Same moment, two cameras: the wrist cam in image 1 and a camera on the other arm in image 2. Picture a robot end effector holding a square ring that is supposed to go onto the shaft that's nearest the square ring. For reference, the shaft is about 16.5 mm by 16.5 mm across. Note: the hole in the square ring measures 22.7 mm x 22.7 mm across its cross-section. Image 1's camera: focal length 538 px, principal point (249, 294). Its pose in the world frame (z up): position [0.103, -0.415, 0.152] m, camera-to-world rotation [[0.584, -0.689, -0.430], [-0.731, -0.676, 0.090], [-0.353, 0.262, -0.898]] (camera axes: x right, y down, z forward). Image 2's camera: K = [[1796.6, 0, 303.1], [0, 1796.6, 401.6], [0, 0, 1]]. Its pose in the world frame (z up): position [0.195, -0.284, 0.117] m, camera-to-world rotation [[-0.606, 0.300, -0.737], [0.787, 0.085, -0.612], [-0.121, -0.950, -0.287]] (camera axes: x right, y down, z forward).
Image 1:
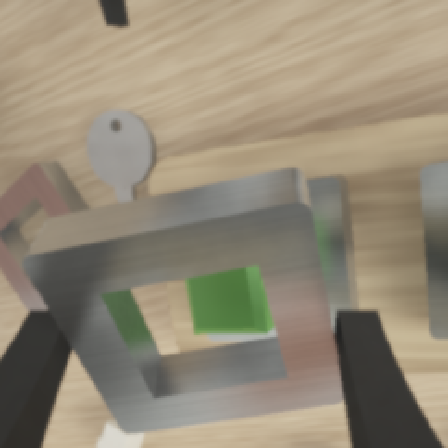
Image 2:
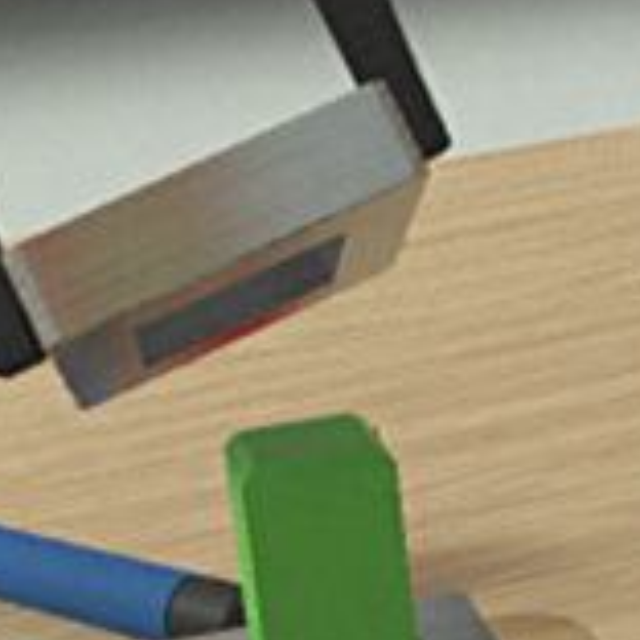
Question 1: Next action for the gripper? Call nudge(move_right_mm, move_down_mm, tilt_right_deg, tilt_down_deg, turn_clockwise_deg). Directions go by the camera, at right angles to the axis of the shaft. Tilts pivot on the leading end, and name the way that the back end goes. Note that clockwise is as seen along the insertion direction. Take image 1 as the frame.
nudge(-4.7, 5.3, -19, -22, 0)
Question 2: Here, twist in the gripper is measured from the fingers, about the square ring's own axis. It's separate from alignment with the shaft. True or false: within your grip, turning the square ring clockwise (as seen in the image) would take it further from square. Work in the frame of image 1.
False
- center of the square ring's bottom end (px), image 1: (204, 296)
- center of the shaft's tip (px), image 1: (220, 297)
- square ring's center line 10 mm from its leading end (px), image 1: (200, 338)
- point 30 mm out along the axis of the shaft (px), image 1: (138, 351)
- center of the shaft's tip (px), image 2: (304, 437)
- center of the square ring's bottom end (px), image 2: (240, 304)
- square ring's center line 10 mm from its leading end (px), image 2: (198, 217)
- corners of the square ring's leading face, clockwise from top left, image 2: (44, 350), (434, 170), (395, 267), (80, 414)
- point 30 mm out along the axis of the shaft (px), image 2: (269, 161)
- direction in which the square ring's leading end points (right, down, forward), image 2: [0.44, 0.89, -0.12]
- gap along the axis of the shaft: 1.67 cm
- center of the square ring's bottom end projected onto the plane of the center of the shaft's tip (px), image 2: (261, 458)
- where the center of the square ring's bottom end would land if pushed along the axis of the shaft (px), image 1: (241, 273)
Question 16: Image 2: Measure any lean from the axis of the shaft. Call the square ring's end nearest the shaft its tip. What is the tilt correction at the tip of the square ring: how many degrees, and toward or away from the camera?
24° away from the camera
